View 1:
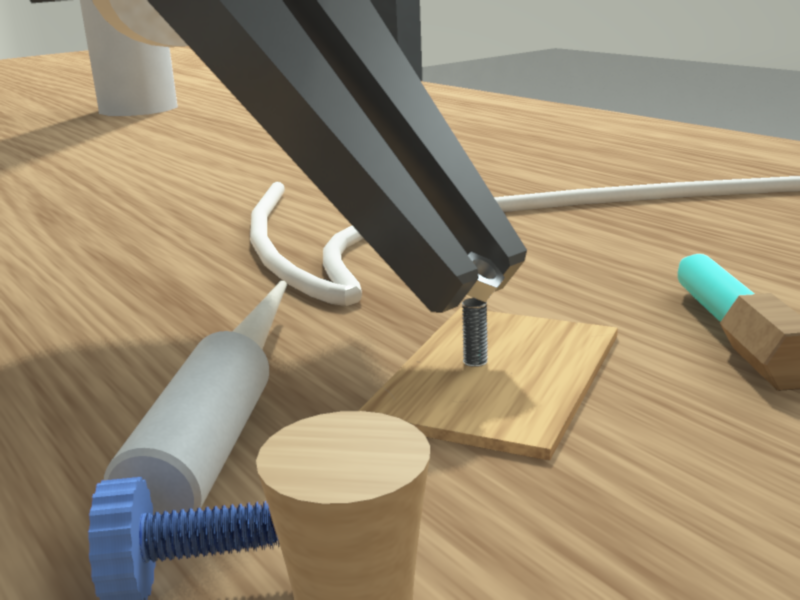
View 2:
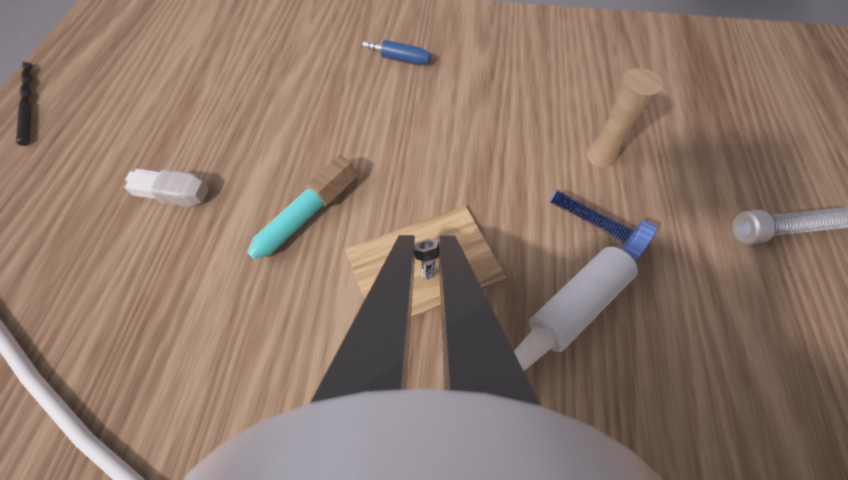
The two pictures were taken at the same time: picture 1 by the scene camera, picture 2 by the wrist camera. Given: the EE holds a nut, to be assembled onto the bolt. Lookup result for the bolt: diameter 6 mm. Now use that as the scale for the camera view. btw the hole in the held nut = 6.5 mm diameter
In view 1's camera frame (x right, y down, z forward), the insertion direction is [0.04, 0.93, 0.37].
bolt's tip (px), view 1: (474, 301)
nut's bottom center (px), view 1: (472, 285)
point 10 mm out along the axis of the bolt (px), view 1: (473, 260)
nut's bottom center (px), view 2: (428, 255)
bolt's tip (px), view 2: (428, 258)
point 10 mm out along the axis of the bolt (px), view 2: (428, 247)
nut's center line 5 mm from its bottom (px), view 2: (426, 245)
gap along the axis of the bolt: 4 mm
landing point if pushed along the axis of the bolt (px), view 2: (428, 259)
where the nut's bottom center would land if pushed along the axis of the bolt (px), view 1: (472, 301)

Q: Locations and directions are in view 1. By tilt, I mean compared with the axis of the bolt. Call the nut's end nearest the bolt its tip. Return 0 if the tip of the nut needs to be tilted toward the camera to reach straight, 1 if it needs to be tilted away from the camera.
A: 0

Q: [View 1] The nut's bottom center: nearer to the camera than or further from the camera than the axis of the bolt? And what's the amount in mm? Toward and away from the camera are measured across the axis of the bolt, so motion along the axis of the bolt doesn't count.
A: 0 mm

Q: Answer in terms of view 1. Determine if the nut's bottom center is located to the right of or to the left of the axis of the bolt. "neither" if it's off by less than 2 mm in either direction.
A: neither

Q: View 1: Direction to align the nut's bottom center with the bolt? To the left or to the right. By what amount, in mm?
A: 0 mm

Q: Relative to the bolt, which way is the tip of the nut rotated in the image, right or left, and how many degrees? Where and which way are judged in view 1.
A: Left, 31 degrees

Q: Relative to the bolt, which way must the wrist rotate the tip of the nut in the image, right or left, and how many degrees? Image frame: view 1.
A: Right, 31 degrees

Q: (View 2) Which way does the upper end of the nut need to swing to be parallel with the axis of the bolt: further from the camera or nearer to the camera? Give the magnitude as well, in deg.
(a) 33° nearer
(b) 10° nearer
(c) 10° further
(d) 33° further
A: a
